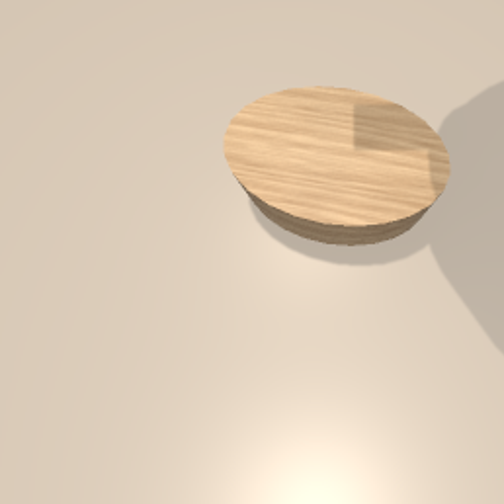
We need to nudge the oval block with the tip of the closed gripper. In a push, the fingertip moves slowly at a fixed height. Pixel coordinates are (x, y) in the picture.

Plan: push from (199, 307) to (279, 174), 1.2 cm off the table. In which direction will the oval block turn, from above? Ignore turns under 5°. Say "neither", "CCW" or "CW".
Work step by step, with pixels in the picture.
In the picture, it goes mostly up.
The center of mass is at (336, 174). Projected to the push's height, it's at (336, 181).
The push's line passes left of the center of mass.
Pushing up, left of the center of mass, turns it clockwise.
Answer: CW
